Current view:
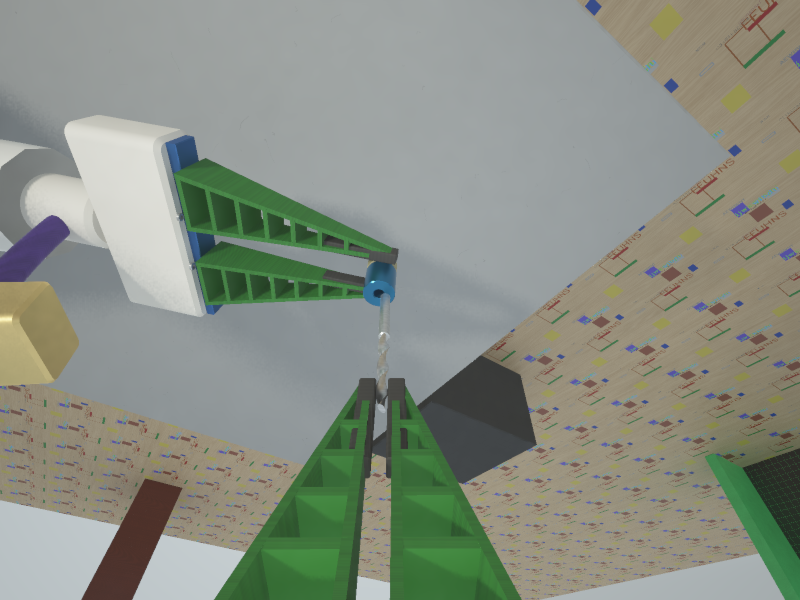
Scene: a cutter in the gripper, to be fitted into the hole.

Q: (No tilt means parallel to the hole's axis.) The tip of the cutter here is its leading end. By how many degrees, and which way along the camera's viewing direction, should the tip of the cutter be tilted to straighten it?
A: 4° toward the camera
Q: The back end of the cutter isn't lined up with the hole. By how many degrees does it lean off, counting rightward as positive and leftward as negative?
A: +2°
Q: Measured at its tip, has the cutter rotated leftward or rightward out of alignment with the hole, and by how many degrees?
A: Leftward, 2°
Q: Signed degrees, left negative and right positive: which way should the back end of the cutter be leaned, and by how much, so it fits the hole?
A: -2°
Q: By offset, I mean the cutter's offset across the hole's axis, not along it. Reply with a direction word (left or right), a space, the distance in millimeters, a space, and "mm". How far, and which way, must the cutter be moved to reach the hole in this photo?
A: left 3.7 mm
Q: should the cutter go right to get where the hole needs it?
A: no
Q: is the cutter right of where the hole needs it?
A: yes
